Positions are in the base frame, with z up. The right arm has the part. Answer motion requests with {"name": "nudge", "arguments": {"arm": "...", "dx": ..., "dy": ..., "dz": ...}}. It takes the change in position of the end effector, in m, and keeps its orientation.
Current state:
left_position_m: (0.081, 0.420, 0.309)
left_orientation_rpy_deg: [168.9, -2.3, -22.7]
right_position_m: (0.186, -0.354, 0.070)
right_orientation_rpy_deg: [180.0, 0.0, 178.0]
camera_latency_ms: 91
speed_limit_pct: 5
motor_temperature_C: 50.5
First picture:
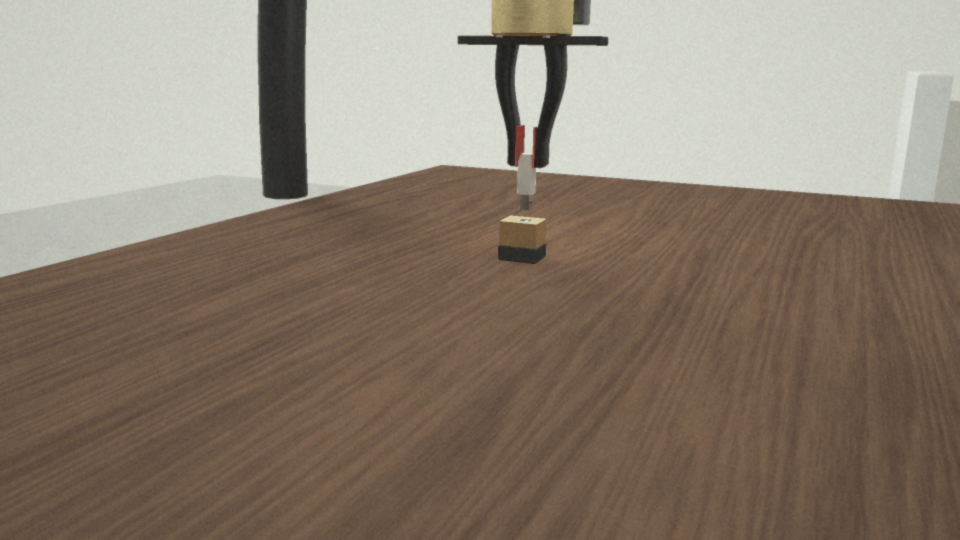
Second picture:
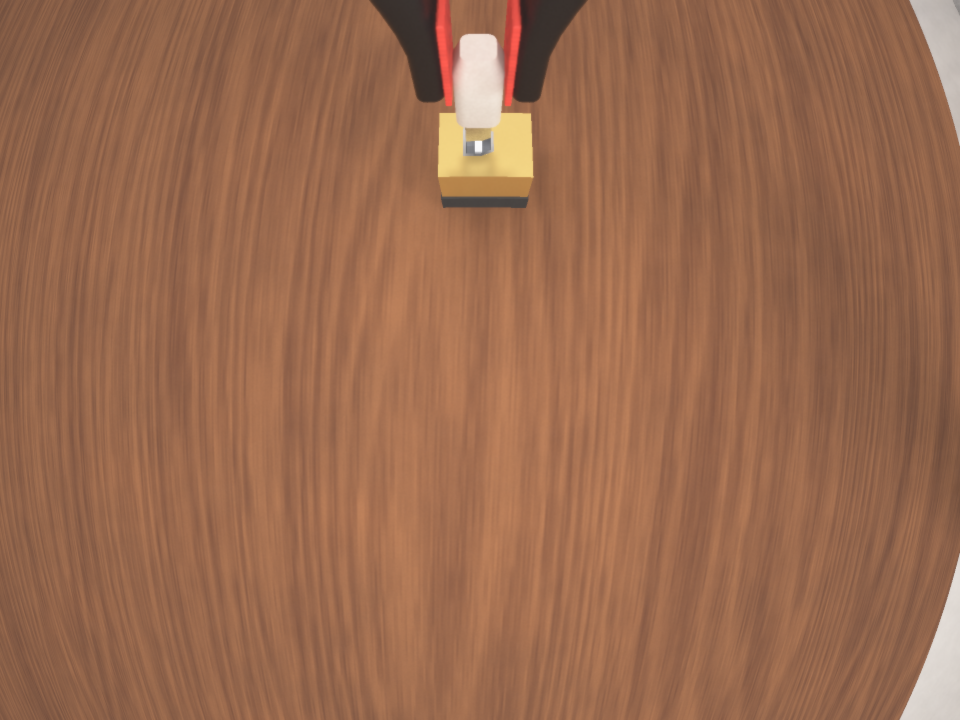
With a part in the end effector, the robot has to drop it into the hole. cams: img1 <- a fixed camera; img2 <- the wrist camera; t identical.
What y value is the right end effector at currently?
-0.354
